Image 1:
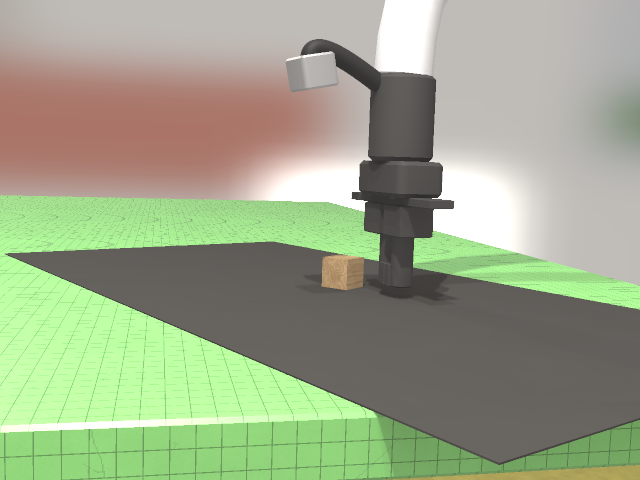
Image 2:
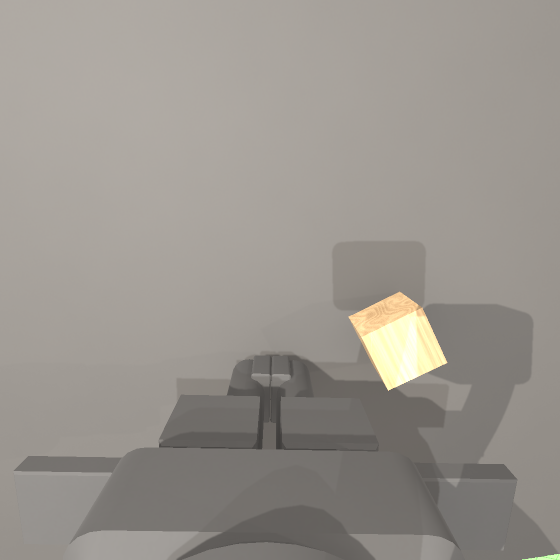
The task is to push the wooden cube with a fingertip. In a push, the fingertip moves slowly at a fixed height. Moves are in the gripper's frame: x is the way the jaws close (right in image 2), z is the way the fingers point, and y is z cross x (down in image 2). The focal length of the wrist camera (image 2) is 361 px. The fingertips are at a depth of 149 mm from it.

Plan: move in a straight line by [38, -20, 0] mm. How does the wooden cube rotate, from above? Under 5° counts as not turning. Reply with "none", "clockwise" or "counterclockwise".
clockwise

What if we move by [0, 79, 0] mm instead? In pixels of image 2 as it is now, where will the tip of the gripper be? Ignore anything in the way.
[266, 535]
